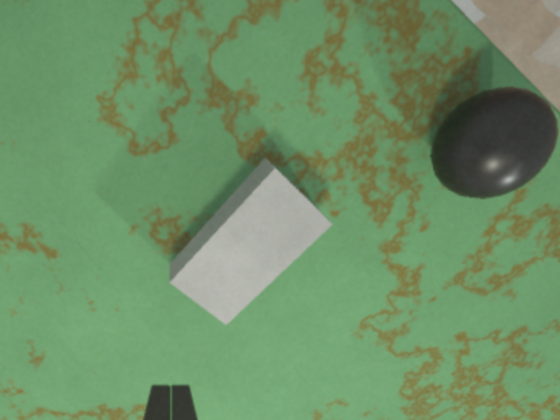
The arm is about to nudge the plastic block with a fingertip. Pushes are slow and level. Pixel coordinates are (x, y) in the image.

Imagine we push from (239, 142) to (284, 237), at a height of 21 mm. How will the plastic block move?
It slides, and turns clockwise by about 40° (seen from above).
